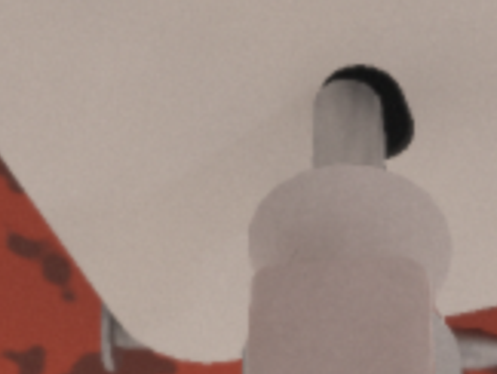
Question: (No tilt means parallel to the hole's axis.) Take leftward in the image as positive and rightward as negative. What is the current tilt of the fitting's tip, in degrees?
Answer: 3°

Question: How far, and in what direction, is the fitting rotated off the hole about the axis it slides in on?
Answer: 14 degrees clockwise

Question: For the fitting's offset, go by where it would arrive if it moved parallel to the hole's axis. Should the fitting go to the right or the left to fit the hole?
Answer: It should go to the right.

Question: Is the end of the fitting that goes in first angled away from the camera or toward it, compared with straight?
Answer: away

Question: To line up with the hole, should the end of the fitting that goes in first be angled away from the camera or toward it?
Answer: toward

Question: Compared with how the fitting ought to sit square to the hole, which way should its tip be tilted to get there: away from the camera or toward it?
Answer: Toward it
